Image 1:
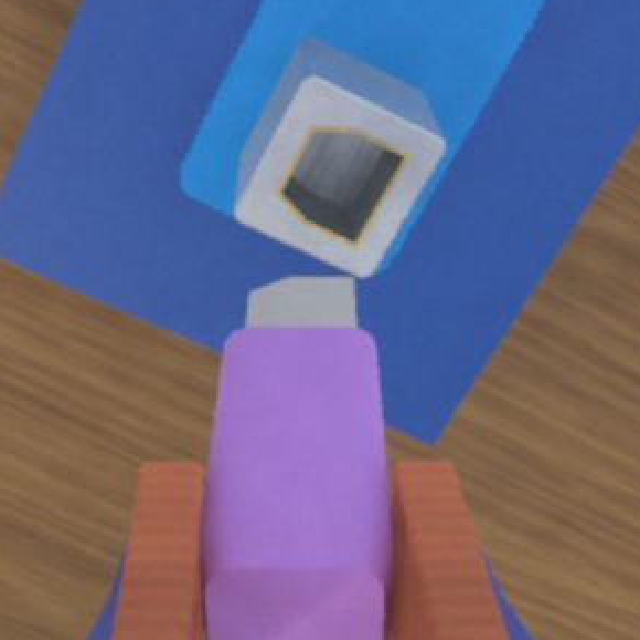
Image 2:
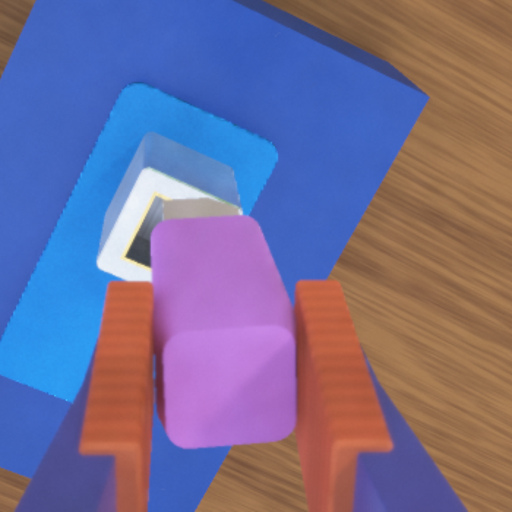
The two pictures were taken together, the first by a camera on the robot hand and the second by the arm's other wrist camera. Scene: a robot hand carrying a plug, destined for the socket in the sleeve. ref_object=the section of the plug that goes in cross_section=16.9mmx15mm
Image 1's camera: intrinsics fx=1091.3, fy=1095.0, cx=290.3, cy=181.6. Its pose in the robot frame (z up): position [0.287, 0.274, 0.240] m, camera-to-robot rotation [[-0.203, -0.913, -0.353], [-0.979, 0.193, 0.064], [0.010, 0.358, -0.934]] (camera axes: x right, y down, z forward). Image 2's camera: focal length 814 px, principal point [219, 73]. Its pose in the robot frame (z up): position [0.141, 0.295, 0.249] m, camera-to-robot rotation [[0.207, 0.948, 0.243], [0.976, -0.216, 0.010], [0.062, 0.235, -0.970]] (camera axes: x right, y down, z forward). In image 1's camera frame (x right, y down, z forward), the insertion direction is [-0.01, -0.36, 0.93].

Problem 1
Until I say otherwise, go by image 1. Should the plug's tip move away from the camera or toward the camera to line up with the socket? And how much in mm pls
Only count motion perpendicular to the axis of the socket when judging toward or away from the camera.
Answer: 12 mm toward
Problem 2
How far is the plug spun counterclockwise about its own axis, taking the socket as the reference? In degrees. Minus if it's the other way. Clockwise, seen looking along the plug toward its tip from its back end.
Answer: +28
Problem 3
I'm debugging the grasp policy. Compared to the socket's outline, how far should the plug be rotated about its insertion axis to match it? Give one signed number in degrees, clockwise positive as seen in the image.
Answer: 28°
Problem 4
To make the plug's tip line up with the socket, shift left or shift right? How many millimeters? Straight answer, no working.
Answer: 8 mm right
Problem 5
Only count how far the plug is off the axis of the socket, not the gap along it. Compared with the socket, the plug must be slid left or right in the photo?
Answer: Right
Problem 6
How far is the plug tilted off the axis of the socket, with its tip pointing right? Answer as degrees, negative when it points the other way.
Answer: +2
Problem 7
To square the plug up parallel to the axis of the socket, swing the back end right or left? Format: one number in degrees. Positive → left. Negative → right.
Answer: -2
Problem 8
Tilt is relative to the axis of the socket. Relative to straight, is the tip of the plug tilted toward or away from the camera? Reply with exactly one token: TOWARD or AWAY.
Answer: TOWARD
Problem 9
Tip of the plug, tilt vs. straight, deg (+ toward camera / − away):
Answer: 4°
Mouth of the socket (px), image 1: [339, 181]
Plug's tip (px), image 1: [301, 326]
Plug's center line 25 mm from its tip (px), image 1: [299, 435]
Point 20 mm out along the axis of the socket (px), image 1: [345, 230]
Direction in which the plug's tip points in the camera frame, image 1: [0.02, -0.43, 0.90]
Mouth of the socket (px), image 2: [169, 239]
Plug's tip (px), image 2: [201, 237]
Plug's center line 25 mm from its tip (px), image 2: [211, 290]
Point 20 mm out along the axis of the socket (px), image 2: [169, 280]
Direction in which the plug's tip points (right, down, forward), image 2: [-0.09, -0.16, 0.98]
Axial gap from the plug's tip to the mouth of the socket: 26 mm
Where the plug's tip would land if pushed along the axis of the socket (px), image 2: [196, 188]
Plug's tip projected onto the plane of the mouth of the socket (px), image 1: [298, 250]
